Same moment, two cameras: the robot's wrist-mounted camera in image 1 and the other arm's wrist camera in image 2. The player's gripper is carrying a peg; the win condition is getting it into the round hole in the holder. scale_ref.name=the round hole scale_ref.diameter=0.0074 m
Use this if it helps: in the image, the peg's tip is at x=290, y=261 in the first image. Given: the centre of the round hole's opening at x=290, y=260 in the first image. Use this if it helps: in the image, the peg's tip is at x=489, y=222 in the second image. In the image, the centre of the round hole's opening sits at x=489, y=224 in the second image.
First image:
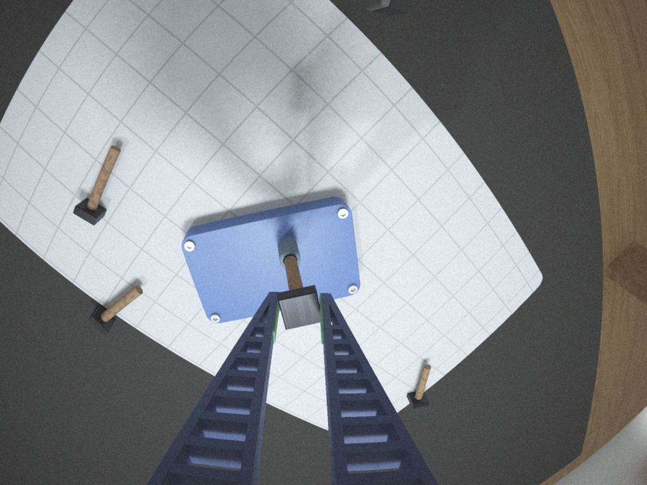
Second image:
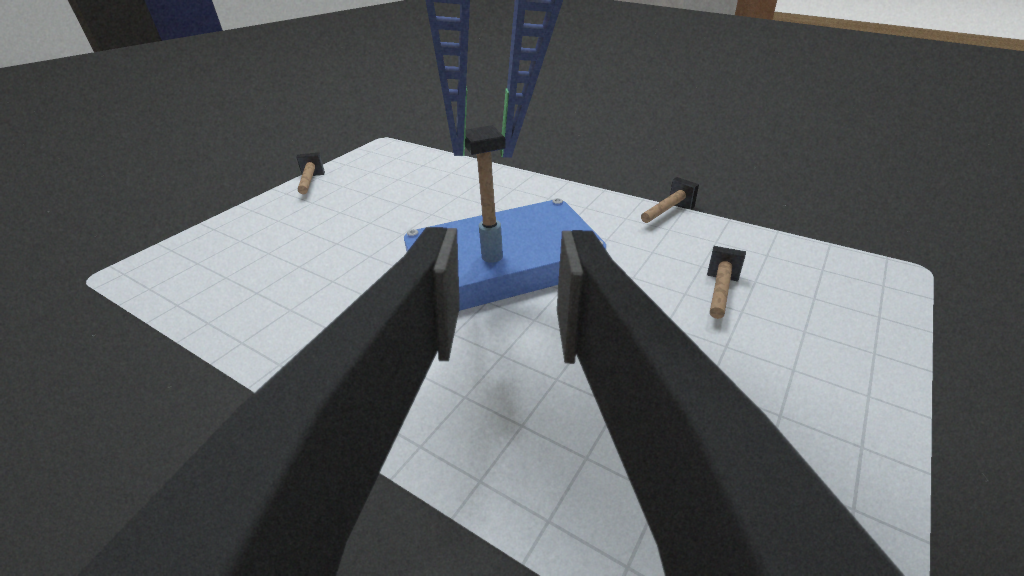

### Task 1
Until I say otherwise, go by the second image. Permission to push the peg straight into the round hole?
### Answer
Yes. It's lined up and straight, so guide it straight in.
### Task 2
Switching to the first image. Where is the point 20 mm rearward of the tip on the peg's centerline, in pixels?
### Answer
x=294, y=281
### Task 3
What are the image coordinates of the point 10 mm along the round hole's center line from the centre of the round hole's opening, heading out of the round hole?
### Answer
x=292, y=269
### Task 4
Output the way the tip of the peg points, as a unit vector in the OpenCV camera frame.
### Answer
[-0.17, -0.41, 0.90]
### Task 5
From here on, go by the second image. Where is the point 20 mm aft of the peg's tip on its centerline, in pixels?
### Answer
x=486, y=184
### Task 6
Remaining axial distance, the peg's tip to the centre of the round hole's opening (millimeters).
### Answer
1.1 mm
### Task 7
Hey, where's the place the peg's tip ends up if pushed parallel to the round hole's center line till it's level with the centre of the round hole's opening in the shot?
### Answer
x=489, y=224
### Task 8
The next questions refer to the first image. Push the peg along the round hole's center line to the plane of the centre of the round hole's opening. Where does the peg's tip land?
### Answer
x=290, y=260
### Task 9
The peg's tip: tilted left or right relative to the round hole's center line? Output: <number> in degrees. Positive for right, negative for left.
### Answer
0
